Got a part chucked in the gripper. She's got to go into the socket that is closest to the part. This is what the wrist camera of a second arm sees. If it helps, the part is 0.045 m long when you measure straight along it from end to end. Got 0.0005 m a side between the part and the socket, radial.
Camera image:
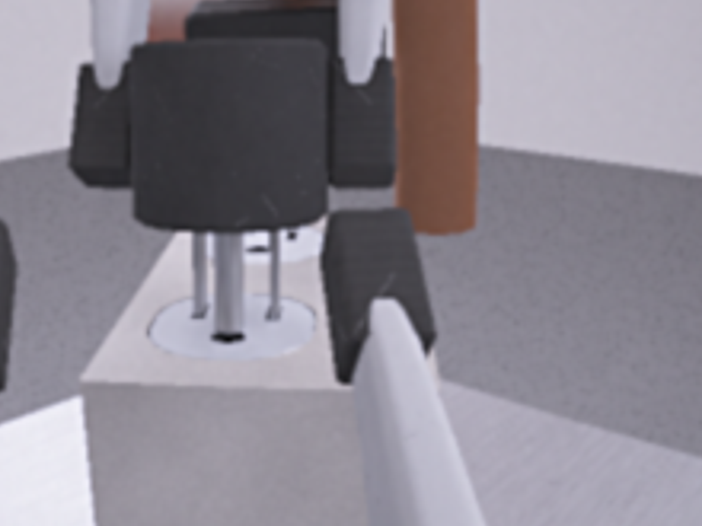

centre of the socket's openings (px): (233, 323)
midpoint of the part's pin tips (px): (233, 321)
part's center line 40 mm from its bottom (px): (230, 74)
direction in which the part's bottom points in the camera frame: [0.02, 1.00, 0.09]
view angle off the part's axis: 75 degrees
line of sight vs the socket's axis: 68 degrees
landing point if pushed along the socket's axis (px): (234, 327)
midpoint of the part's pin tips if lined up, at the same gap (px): (232, 317)
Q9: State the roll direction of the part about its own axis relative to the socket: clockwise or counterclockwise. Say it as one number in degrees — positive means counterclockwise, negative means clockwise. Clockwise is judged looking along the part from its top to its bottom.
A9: 0
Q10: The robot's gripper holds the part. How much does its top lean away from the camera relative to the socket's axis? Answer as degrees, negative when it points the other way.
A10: 7
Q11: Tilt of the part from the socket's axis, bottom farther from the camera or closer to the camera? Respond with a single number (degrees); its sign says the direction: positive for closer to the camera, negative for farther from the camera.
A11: 7
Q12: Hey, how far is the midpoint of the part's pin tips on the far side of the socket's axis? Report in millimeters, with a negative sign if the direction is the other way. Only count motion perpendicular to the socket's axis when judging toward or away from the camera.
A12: -1.7
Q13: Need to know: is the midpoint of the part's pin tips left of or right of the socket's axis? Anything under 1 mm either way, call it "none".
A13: none
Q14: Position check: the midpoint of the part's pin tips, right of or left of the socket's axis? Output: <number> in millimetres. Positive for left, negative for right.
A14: -0.1
